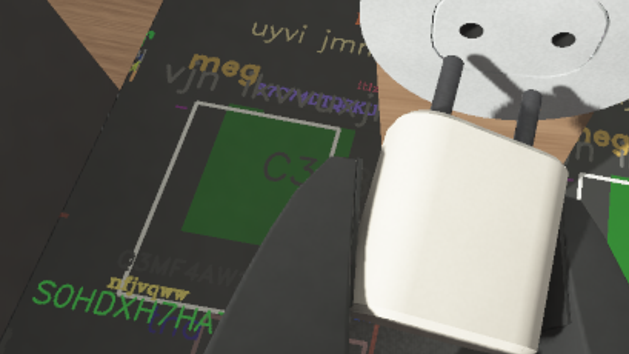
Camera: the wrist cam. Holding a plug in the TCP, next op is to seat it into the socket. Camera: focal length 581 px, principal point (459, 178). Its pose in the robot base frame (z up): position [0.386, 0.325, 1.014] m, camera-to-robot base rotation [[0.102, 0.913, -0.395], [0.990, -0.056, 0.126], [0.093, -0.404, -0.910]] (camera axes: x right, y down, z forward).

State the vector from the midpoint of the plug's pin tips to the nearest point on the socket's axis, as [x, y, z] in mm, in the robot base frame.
[0.5, 3.4, 7.6]
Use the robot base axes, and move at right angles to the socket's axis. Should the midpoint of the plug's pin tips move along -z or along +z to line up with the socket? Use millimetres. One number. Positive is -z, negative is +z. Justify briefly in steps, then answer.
Move right ≈ 4.6 mm, along [0.15, 0.98, 0.15]
Move farther from the camera ≈ -6.9 mm, along [0.02, 0.15, -0.99]
z: 4.6 × 0.15 + -6.9 × -0.99 = 7.5 mm
=> -7.5
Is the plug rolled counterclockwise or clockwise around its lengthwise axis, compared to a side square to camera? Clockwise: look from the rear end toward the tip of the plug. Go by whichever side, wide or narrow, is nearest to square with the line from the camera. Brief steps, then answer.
Across its tip, its midline runs from (445, 55) to (541, 96)
Square to the camera, that would run from (441, 64) to (548, 89)
So it's rolled about 20° clockwise
=> clockwise
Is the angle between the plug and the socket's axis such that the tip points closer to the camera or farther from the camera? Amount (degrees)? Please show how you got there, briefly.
If it were straight, the plug would be seen about 56° from end-on
It's seen about 61° from end-on
Its rear end leans 61 - 56 = 5° farther from the camera, so its tip points closer to the camera
=> 5° closer
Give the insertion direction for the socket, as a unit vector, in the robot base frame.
[-0.99, 0.15, 0.00]
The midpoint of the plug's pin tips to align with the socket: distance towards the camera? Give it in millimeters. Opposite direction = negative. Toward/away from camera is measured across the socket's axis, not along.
6.9
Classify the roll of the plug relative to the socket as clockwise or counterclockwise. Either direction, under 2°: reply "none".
clockwise
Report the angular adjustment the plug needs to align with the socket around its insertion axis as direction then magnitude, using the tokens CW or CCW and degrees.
CCW 18
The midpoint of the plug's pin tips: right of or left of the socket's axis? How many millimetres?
4.6 mm left
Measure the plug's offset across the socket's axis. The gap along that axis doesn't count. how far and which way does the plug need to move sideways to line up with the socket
4.6 mm right
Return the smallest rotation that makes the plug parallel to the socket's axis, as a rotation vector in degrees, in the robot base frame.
[-1, -6, 10]
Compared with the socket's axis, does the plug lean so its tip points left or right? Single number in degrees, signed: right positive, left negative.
10
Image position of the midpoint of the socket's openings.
(517, 35)
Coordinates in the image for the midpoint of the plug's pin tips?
(494, 76)
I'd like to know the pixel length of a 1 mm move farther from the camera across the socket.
3.1
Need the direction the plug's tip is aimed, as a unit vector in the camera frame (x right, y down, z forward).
[0.22, -0.92, 0.32]
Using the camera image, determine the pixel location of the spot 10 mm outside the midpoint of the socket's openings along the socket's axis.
(517, 76)
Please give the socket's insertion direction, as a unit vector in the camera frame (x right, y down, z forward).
[0.05, -0.91, 0.41]
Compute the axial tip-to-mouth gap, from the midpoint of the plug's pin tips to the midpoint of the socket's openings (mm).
5.4
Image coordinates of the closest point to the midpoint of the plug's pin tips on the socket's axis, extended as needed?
(517, 57)
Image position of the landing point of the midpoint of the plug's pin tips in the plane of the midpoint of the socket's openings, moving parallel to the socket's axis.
(495, 55)
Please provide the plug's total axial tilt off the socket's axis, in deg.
11
